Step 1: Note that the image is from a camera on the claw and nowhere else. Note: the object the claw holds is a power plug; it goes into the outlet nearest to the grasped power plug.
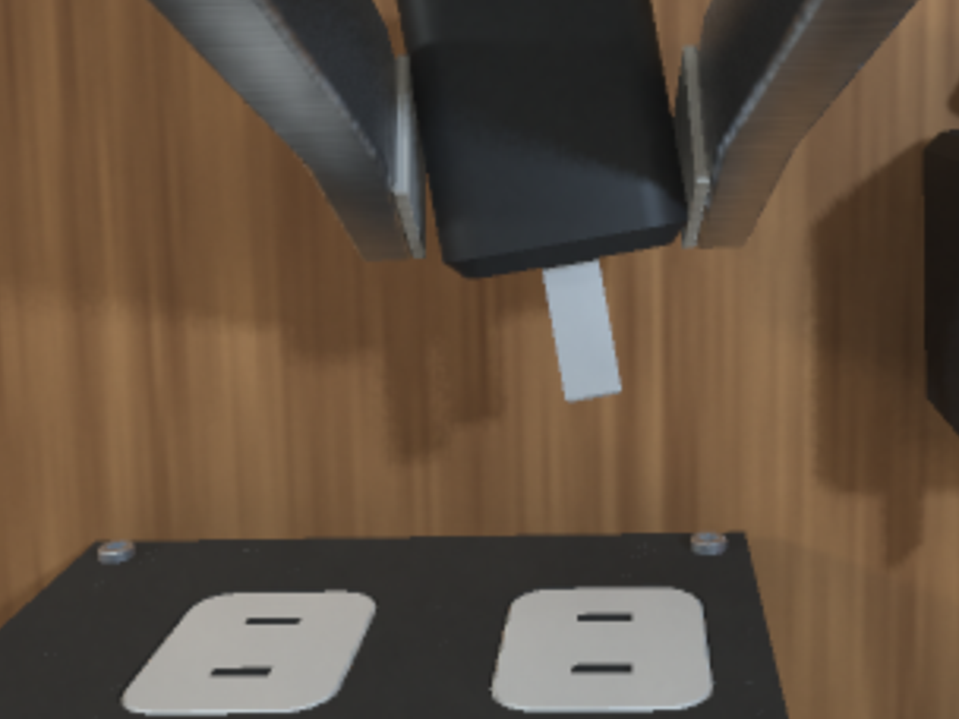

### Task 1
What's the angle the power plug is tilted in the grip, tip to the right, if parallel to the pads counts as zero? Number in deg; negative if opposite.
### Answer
+8

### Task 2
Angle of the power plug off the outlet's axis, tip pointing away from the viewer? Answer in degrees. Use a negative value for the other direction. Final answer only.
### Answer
-6

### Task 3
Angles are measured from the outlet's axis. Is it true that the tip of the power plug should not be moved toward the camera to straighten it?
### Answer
Yes

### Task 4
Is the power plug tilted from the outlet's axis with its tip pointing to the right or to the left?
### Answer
Right

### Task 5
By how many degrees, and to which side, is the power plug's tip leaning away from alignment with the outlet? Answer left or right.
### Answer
8 degrees, right

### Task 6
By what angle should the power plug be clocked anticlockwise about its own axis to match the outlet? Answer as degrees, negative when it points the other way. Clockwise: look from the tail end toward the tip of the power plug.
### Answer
-4

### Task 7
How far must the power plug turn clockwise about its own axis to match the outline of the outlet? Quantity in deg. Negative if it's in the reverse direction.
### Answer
+4

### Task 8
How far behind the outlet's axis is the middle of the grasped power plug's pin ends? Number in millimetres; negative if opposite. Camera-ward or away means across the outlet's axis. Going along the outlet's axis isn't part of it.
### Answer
+4

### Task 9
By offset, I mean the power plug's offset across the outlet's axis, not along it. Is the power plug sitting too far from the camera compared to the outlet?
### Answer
Yes

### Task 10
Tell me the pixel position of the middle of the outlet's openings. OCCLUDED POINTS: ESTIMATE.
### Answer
(603, 641)

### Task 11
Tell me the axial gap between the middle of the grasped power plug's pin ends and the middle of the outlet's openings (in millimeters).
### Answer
29

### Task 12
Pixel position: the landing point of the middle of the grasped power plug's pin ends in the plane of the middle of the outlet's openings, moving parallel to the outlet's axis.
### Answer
(600, 625)

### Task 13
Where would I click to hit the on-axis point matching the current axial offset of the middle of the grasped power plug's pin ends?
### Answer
(595, 398)

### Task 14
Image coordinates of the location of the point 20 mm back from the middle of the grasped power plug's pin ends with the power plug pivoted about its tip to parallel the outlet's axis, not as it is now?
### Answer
(586, 218)

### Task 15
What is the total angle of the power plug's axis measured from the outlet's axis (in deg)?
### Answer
10

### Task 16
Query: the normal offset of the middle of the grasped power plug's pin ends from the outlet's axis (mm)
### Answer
4
